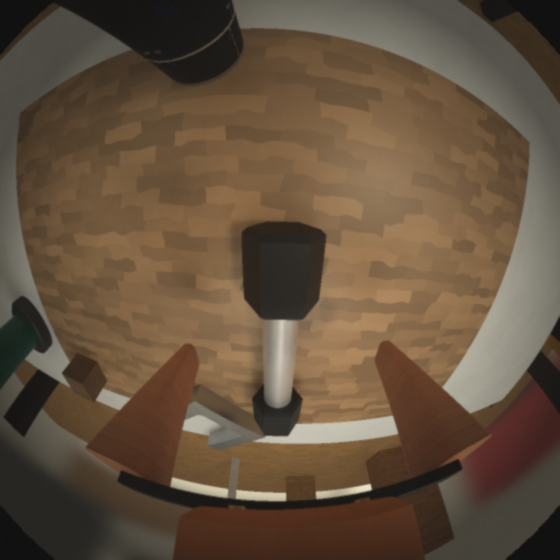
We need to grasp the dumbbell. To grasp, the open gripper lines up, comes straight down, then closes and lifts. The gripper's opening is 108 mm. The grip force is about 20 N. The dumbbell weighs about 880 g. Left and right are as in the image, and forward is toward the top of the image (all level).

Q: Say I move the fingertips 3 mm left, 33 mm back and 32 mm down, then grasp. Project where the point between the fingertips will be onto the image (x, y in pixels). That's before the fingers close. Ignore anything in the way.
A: [281, 356]

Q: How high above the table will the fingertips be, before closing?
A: 15 mm

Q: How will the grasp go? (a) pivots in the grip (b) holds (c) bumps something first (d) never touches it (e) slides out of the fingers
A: b
